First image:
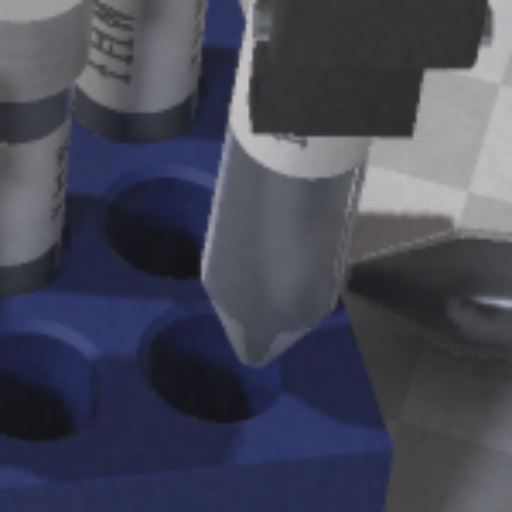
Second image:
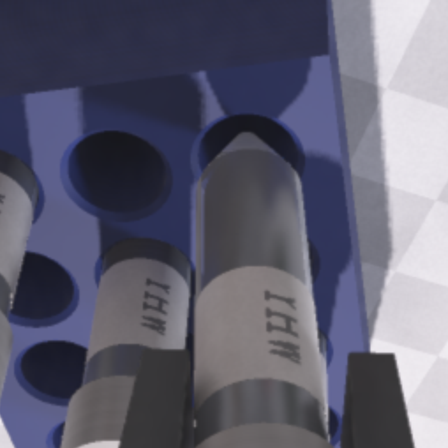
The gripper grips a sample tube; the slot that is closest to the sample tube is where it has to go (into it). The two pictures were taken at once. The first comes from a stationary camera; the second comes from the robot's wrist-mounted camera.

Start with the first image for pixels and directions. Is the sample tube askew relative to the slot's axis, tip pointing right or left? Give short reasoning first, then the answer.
Tip at [254, 354]
30 mm back along its center line: [284, 206]
If it were straight, that would be at [273, 196]
The difference has a component of 12.3 px right
At about 8.13 px/mm, that's 12.3 / 8.13 = 1.5 mm
Its back end leans asin(1.5 / 30) = 3° that way, so its tip points left
Answer: Left

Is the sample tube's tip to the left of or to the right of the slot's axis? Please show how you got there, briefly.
Tip at [254, 354], slot at [216, 361]
Gap along the axis ≈ 1.3 mm
Pushed straight in, it lands at [253, 361]
Its miss has a component of 36.7 px right
Scale that way ≈ 7.85 px/mm
Offset = 36.7 / 7.85 = 4.7 mm
Answer: Right

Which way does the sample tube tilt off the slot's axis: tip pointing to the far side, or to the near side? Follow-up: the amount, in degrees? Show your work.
If it were straight, the sample tube would be seen about 41° from end-on
It's seen about 39° from end-on
Its back end leans 41 - 39 = 2° to the near side, so its tip points to the far side
Answer: Far side, 2 deg

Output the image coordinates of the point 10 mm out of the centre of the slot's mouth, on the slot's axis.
[222, 310]

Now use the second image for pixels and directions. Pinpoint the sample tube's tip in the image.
[246, 143]

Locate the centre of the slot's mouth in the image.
[247, 161]

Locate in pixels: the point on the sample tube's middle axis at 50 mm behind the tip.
[255, 330]

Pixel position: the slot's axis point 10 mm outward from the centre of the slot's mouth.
[246, 195]

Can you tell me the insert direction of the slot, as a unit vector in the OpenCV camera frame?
[0.02, -0.74, 0.67]

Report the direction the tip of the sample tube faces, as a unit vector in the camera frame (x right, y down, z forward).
[-0.03, -0.72, 0.70]

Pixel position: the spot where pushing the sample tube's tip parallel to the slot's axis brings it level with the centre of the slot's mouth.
[246, 138]
